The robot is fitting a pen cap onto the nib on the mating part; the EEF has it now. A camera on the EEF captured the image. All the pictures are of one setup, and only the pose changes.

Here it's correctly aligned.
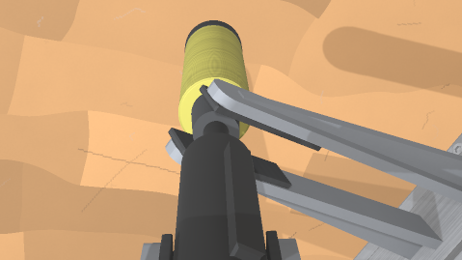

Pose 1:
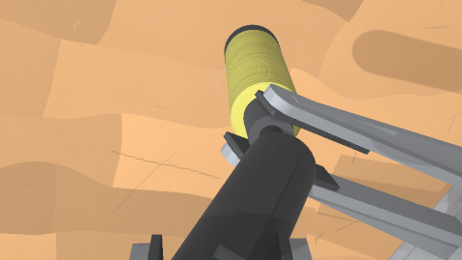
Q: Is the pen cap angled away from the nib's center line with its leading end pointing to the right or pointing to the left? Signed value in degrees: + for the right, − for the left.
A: 17.4

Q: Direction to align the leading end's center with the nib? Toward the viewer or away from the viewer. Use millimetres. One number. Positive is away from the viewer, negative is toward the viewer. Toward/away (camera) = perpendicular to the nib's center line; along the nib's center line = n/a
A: 2.9

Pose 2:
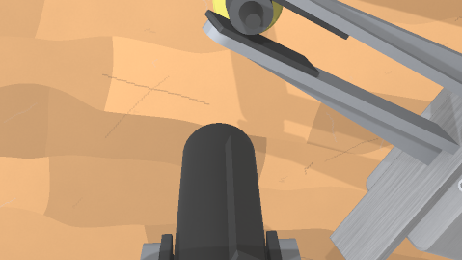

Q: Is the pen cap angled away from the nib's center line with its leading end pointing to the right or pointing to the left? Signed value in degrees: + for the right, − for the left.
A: 0.7

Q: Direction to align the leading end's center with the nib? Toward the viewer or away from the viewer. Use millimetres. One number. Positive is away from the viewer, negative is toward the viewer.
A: -21.4

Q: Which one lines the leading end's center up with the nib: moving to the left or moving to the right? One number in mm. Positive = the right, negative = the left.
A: 11.1

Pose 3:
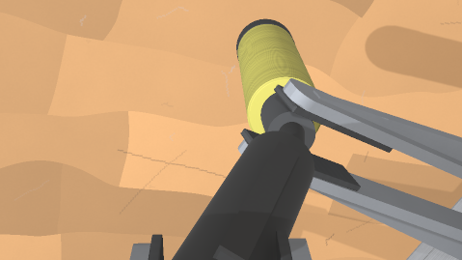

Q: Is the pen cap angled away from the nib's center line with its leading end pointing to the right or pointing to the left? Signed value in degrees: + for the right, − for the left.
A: 16.9

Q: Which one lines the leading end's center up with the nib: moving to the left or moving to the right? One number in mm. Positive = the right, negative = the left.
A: 4.4

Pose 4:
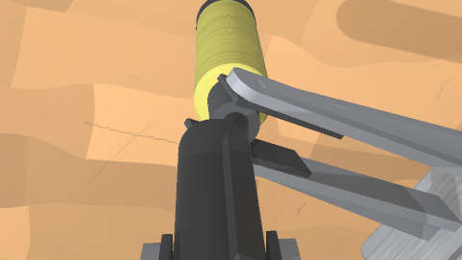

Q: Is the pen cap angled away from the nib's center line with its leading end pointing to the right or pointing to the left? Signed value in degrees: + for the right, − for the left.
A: -0.5

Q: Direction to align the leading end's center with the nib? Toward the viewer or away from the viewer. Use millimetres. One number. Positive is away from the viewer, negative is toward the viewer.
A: -0.9

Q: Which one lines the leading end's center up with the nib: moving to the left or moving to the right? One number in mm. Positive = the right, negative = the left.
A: 4.8

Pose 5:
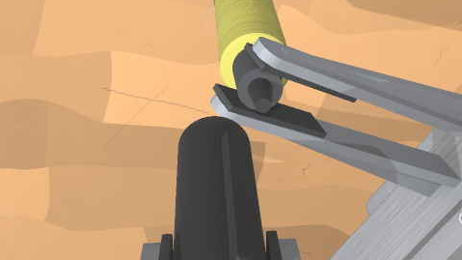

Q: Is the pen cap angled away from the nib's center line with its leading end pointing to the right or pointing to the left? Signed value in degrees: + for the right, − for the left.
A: 0.0

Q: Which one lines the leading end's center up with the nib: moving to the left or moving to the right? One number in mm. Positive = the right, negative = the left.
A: 11.9

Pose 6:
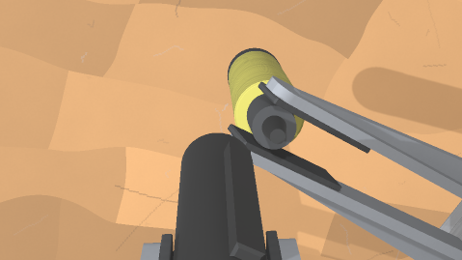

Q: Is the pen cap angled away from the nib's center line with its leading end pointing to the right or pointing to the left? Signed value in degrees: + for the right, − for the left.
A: -0.1

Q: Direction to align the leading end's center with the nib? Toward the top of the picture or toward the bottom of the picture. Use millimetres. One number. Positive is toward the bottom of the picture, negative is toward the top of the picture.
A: -1.6

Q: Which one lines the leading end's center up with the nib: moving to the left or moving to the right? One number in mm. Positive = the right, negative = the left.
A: 14.6

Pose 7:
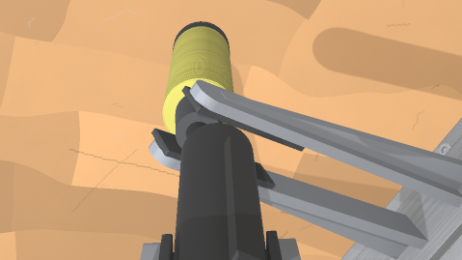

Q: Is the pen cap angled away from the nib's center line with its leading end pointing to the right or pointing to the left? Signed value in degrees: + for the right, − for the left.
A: 0.0

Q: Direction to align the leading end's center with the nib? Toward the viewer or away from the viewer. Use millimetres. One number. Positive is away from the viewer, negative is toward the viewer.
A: 3.2

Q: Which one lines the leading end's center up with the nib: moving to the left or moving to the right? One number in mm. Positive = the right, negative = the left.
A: -4.2
